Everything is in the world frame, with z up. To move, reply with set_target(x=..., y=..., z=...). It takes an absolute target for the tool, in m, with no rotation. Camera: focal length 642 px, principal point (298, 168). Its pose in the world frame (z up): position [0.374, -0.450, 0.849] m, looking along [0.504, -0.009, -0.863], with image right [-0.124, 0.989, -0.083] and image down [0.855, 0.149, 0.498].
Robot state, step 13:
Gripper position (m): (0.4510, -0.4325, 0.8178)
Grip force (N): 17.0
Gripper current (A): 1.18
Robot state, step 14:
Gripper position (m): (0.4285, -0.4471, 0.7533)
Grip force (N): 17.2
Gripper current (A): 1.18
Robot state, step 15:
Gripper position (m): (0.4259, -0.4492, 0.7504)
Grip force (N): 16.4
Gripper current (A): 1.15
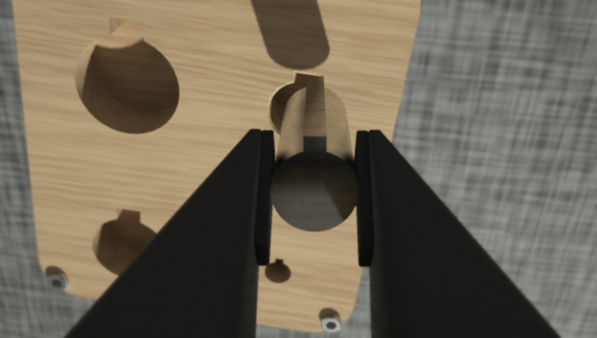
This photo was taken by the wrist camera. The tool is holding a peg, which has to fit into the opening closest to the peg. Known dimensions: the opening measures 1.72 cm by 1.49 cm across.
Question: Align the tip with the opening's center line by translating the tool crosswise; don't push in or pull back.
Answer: set_target(x=0.4296, y=-0.4529, z=0.7504)
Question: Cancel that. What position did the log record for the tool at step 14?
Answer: (0.4285, -0.4471, 0.7533)
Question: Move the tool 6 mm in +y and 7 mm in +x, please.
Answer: set_target(x=0.4329, y=-0.4432, z=0.7504)
